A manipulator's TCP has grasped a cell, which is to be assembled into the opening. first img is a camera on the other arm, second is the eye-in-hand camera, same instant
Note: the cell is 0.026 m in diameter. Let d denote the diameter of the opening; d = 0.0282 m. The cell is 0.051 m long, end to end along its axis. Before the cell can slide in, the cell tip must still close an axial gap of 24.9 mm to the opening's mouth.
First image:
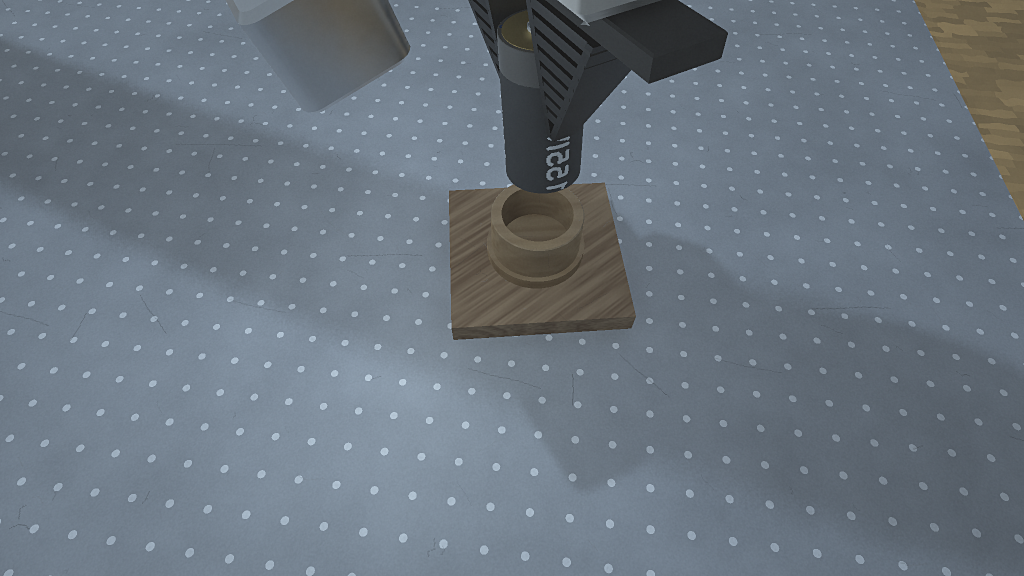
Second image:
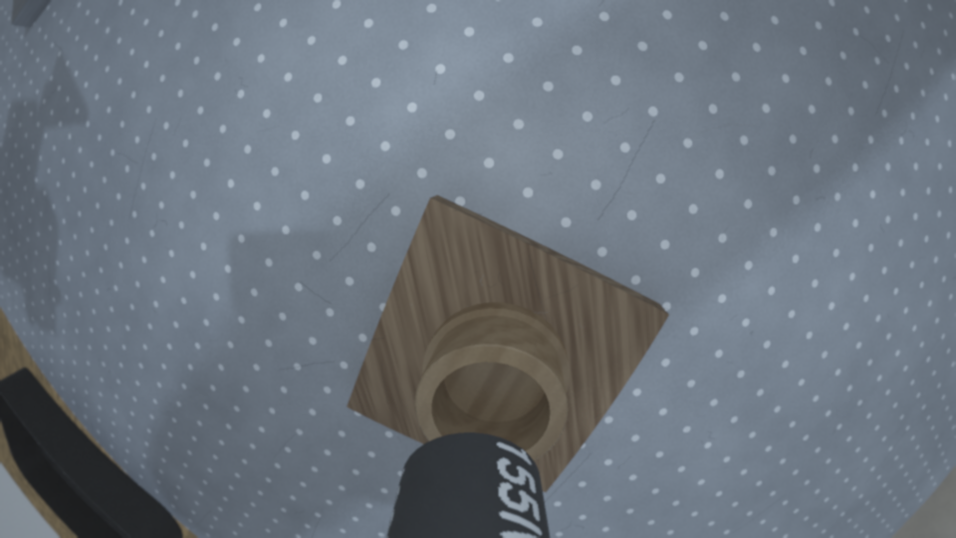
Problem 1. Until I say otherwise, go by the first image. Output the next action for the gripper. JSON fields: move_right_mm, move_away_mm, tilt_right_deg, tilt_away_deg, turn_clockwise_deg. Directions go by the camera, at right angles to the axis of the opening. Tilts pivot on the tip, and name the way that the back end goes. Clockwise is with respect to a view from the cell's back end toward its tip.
{"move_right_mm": -0.8, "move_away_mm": 1.4, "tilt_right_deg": 3, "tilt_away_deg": -4, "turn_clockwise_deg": 0}
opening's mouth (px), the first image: (537, 213)
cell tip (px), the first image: (543, 168)
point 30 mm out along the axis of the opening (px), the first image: (541, 155)
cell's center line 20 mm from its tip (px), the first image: (543, 120)
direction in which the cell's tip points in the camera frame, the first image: [0.04, 0.61, 0.79]
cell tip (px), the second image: (470, 485)
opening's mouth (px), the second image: (490, 414)
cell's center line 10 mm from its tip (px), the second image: (469, 523)
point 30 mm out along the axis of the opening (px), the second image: (476, 505)
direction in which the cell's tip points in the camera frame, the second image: [0.01, -0.24, 0.97]
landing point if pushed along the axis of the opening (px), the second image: (483, 413)
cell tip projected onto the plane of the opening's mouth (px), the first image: (539, 215)

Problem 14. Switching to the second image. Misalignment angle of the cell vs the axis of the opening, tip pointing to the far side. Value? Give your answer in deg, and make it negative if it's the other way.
1

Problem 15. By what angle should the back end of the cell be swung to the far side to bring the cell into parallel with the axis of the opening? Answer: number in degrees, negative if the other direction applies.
1
